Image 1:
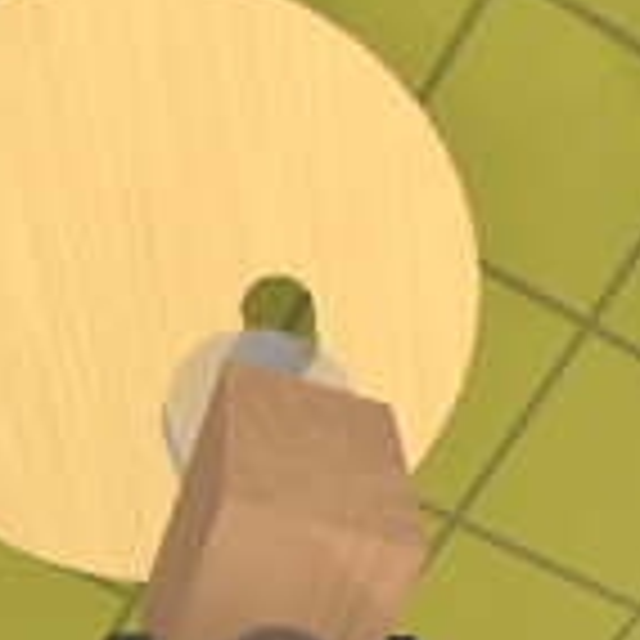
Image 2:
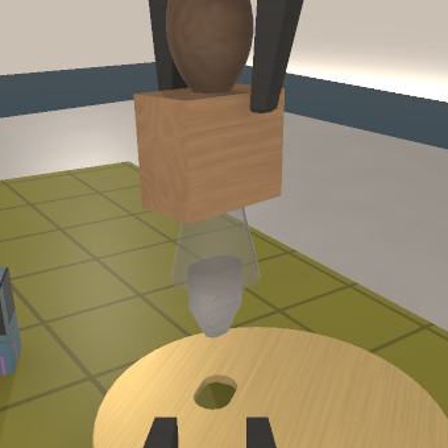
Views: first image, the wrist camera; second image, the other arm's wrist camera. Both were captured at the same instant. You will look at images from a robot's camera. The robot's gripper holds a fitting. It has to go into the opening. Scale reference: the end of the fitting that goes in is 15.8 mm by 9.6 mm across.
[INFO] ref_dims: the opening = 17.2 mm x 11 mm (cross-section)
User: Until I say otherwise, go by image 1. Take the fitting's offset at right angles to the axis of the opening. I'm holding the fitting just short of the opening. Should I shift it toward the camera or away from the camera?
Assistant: I should shift it away from the camera.

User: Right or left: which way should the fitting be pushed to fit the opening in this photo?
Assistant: It should be pushed to the right.

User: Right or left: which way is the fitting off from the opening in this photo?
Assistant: It's off to the left.

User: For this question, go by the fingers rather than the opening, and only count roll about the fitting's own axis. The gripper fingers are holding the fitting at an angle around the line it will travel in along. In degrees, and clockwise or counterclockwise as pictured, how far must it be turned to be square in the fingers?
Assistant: 19 degrees, counterclockwise

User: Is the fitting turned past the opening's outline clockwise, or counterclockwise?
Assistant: clockwise

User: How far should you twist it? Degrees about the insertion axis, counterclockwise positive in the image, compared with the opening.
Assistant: +26

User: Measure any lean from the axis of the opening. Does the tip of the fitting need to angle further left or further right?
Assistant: Further right
